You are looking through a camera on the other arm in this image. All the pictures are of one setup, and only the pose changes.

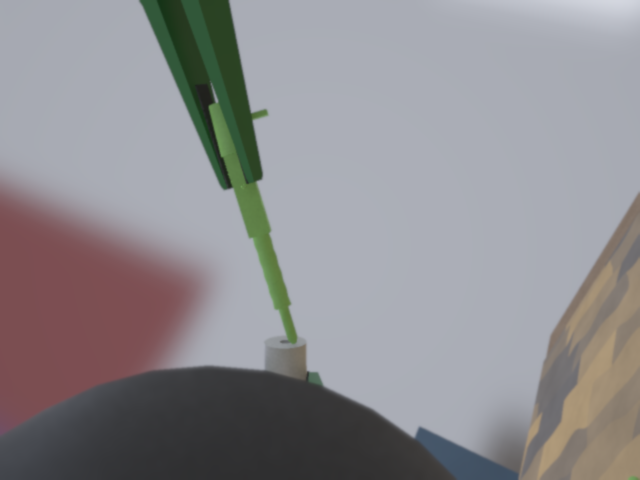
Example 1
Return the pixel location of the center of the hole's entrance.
(285, 341)

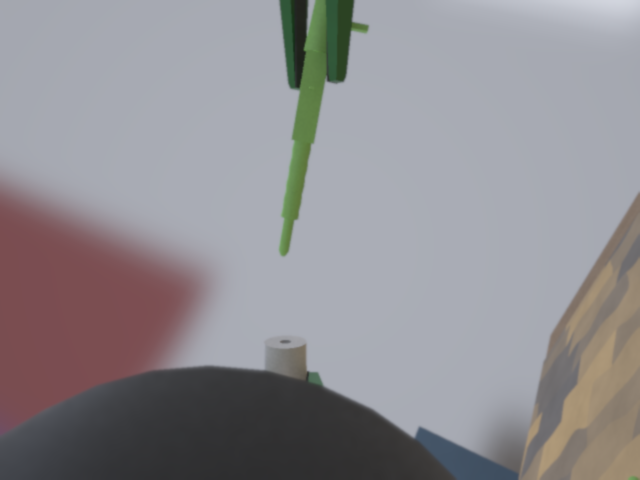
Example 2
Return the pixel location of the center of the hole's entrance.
(285, 341)

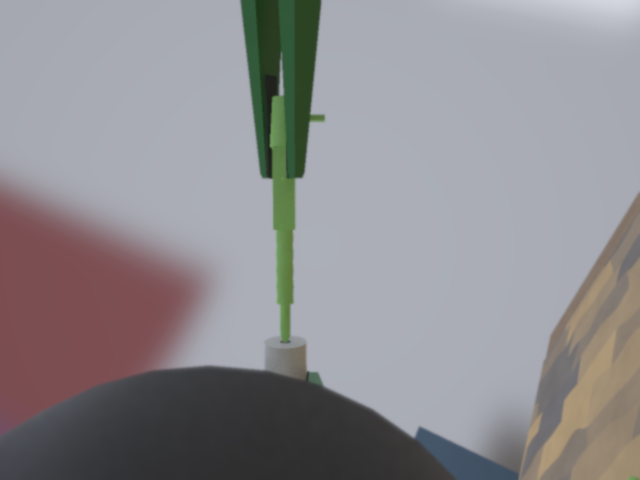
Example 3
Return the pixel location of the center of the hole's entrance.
(285, 341)

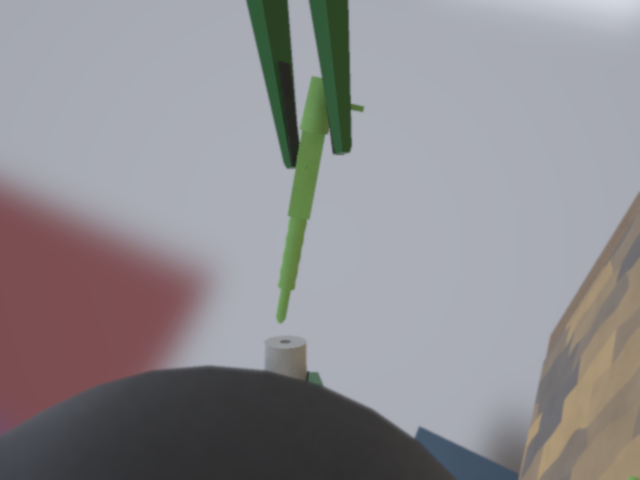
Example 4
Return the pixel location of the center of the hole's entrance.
(285, 341)

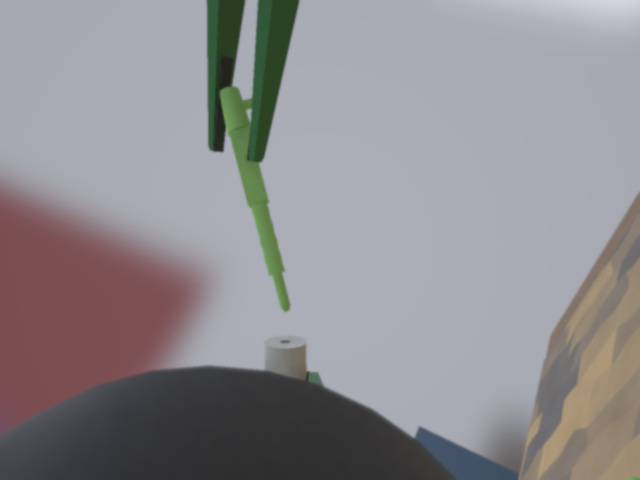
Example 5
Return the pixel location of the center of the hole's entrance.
(285, 341)

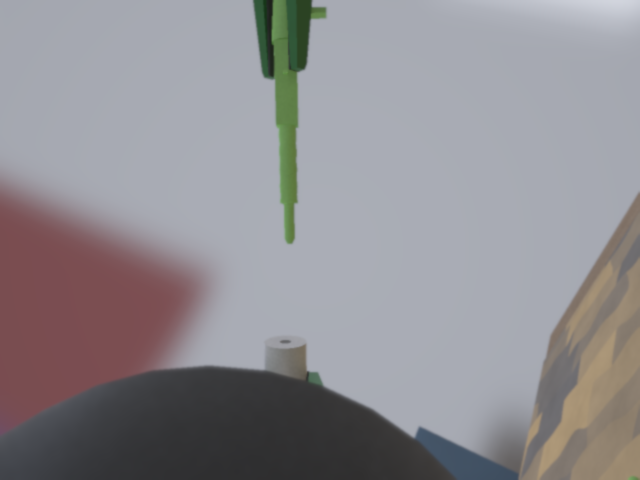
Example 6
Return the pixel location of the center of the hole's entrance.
(285, 341)

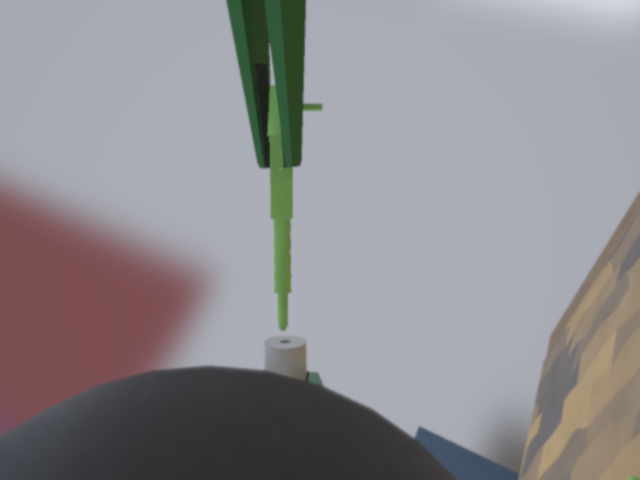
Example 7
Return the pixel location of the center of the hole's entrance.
(285, 341)

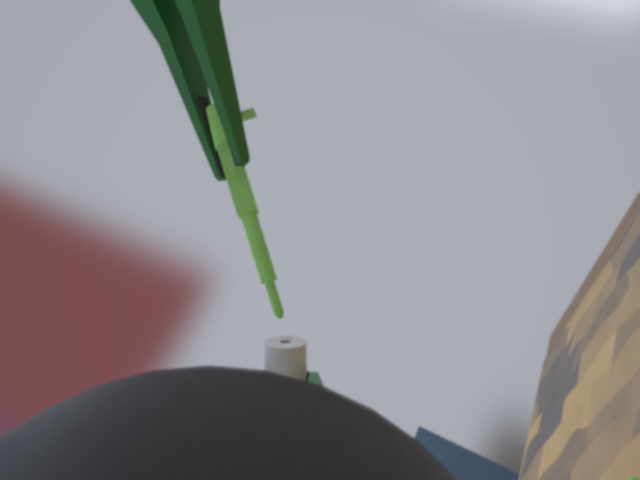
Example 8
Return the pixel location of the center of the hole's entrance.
(285, 341)
